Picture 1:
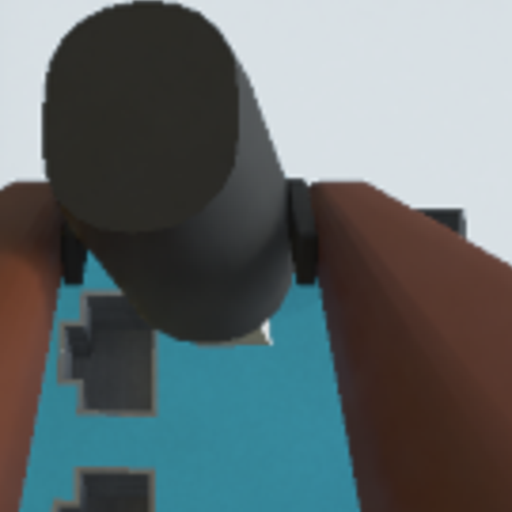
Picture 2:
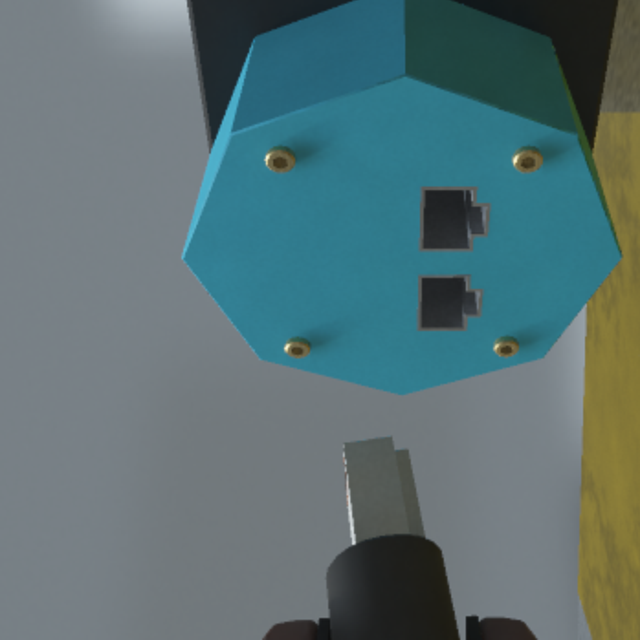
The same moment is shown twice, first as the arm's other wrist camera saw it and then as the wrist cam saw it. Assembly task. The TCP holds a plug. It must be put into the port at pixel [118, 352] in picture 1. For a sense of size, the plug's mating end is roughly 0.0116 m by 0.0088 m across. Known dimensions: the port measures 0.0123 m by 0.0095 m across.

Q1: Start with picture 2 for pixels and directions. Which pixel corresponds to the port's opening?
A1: (443, 303)

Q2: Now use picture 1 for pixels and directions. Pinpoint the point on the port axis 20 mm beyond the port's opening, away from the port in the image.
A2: (110, 304)

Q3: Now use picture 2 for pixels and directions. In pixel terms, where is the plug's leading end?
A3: (368, 464)

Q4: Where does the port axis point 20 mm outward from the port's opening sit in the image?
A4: (449, 407)

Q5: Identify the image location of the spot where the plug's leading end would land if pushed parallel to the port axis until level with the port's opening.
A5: (372, 301)

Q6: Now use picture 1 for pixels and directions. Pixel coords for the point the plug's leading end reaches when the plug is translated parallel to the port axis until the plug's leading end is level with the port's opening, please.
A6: (227, 357)

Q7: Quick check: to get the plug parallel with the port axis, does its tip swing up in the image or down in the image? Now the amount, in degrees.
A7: down, 1 degree

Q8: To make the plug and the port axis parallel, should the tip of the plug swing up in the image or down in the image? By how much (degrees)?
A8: down, 1 degree

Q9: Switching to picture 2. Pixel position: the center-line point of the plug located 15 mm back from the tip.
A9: (384, 572)

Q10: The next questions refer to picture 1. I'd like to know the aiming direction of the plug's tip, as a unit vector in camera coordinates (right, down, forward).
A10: [0.16, 0.40, 0.90]

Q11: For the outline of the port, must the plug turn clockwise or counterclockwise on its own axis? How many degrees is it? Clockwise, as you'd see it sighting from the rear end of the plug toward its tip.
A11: 0 degrees

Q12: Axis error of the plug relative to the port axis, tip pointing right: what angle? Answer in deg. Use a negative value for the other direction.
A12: 9

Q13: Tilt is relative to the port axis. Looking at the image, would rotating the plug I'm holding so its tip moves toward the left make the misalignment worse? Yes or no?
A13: No

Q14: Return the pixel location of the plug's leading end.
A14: (233, 283)

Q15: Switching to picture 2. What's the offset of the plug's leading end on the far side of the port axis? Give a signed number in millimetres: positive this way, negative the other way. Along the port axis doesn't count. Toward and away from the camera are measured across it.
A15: -0.7
